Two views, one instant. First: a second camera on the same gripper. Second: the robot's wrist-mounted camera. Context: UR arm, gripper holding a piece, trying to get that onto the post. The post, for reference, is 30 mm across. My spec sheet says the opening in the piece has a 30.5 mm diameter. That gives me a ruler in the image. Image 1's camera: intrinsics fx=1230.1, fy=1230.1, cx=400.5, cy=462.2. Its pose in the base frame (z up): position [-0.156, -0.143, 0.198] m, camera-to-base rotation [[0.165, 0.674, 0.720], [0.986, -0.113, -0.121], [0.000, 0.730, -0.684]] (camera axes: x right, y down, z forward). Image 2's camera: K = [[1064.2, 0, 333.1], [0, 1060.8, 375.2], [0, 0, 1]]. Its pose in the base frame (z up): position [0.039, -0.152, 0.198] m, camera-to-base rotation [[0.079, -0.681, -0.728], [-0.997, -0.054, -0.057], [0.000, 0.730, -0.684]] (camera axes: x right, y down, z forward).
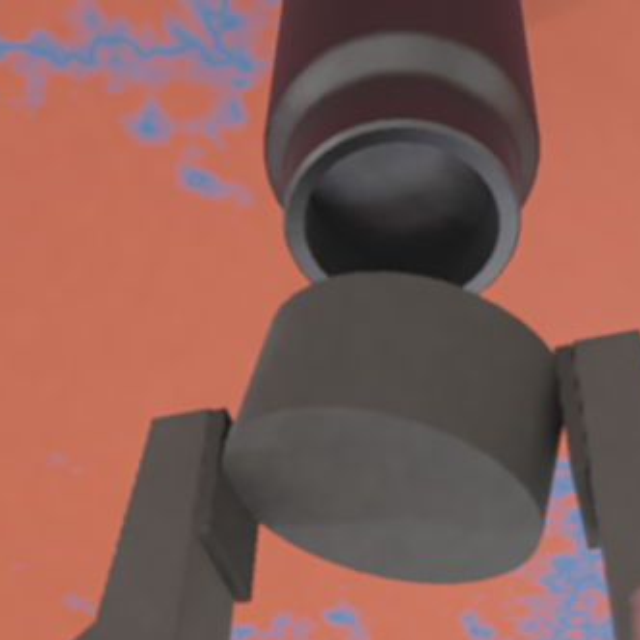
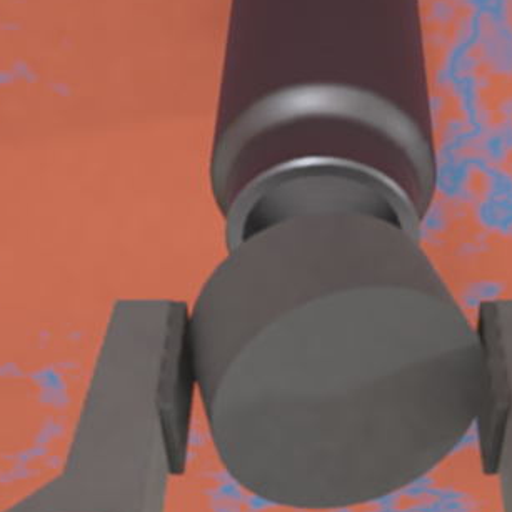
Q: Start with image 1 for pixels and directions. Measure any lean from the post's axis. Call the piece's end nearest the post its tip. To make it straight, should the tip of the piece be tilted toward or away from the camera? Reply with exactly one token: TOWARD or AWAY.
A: AWAY

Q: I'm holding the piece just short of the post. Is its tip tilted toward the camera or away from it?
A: Toward the camera.

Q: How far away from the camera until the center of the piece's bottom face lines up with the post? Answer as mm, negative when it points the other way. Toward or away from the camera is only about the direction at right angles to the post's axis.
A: -3.9

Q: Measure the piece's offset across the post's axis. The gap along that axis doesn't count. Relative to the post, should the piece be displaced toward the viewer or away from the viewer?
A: Toward the viewer

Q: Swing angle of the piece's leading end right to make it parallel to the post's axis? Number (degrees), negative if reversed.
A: -13

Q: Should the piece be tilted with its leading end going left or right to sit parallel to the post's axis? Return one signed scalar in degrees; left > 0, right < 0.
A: 13
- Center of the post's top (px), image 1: (401, 228)
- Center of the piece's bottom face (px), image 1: (416, 375)
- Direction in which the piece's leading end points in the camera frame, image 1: [0.23, -0.83, 0.51]
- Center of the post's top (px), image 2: (322, 241)
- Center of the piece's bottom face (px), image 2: (316, 325)
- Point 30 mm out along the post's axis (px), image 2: (321, 385)
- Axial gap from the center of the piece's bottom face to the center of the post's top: 22.7 mm
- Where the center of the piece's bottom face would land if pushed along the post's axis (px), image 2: (318, 220)
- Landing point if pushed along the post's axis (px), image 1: (414, 253)
